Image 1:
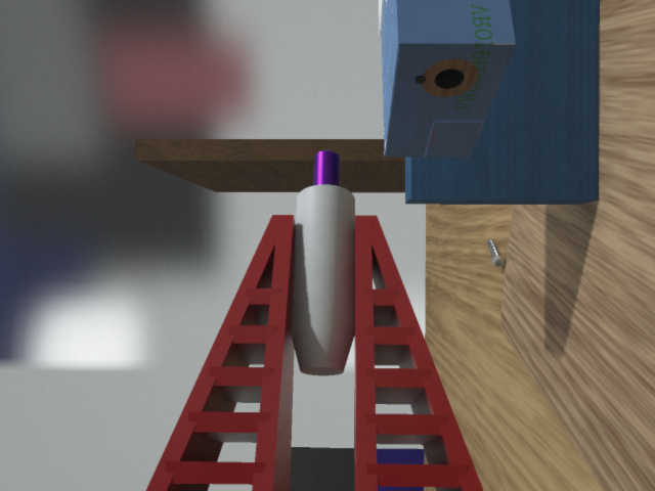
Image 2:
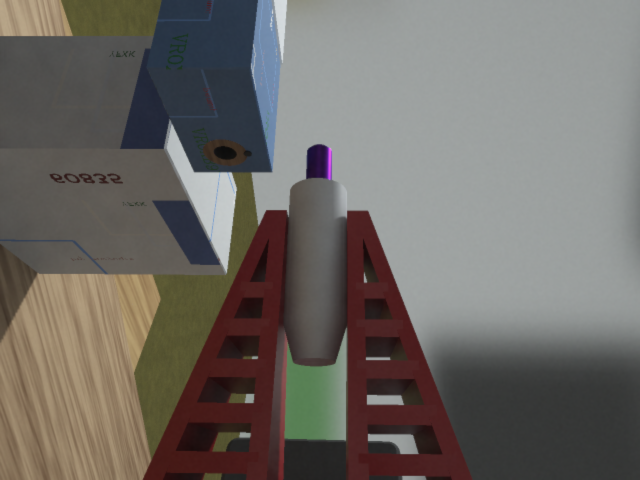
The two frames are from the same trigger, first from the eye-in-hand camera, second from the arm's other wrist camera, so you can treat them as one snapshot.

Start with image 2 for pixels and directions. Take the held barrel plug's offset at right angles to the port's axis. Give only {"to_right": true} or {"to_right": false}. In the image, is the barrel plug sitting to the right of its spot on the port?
{"to_right": true}
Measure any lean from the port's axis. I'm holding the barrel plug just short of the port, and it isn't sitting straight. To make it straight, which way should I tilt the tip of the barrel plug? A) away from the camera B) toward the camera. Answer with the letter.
A
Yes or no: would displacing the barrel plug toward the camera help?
No
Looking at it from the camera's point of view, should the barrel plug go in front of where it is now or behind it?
behind
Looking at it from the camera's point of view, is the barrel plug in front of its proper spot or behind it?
front
